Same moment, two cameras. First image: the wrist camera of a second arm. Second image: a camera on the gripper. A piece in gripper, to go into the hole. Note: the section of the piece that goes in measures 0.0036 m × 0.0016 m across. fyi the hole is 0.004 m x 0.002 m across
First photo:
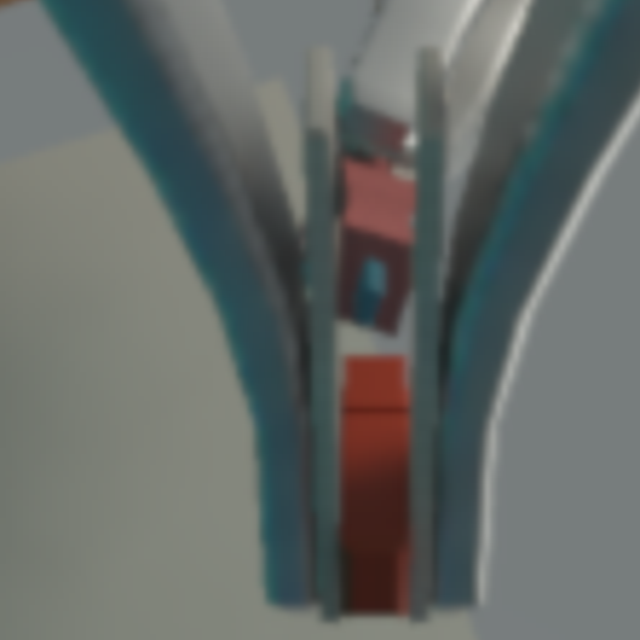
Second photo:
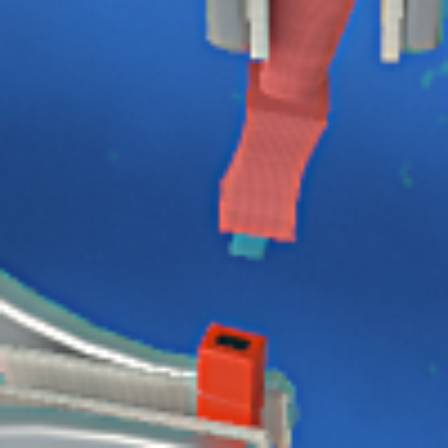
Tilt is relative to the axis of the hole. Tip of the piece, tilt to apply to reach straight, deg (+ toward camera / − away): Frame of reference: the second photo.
3°
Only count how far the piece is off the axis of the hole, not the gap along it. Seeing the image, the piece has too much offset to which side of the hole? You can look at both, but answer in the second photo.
The right
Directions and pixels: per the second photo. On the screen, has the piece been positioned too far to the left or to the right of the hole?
It has been positioned too far to the right.
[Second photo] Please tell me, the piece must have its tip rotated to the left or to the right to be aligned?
To the right.
